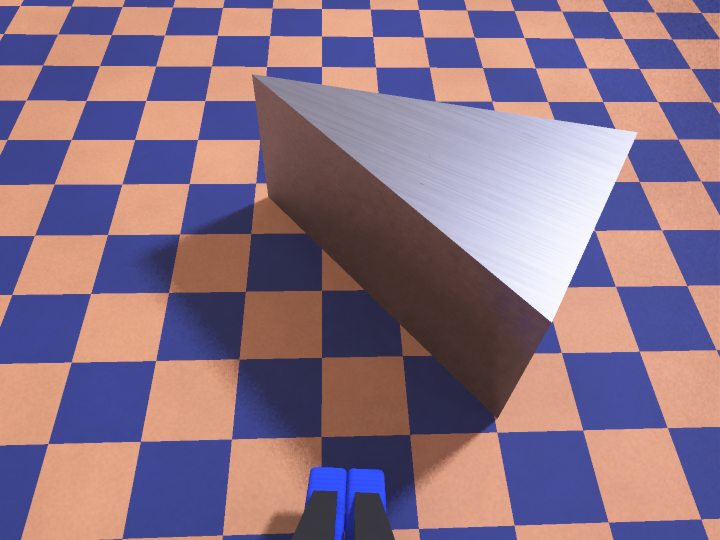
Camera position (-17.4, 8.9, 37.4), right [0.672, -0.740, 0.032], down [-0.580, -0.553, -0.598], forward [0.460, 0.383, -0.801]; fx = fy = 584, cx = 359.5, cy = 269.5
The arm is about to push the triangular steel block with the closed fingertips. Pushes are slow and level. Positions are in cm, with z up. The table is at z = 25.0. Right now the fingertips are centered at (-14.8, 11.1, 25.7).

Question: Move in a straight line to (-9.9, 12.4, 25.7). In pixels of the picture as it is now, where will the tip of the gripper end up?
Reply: (447, 298)

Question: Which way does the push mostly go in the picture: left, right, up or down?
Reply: up

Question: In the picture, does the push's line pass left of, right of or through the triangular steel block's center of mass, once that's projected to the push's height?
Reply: Right of it

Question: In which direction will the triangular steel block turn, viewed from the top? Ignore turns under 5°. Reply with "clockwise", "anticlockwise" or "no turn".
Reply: anticlockwise
